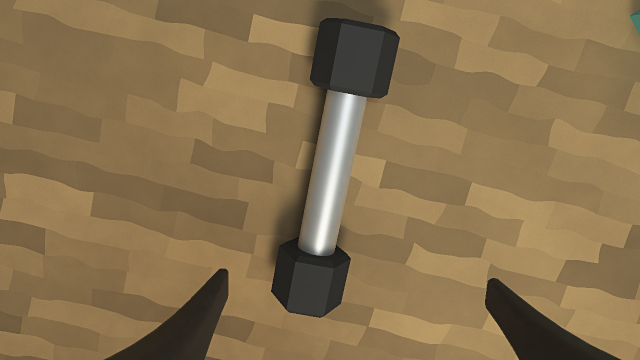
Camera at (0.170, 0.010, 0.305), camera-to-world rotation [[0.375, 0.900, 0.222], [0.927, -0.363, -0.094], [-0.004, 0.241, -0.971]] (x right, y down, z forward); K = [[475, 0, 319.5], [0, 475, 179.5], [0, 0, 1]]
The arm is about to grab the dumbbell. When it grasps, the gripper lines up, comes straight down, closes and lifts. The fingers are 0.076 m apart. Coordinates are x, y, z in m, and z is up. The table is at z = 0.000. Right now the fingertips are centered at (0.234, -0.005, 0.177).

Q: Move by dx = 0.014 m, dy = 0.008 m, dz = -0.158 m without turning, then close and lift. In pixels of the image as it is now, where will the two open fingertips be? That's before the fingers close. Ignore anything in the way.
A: (297, 183) and (419, 188)

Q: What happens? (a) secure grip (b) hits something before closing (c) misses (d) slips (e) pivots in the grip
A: a

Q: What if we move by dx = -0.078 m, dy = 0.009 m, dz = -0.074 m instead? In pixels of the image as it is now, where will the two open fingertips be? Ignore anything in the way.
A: (203, 29) and (389, 36)

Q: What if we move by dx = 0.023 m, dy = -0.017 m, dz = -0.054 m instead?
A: (238, 285) and (419, 291)
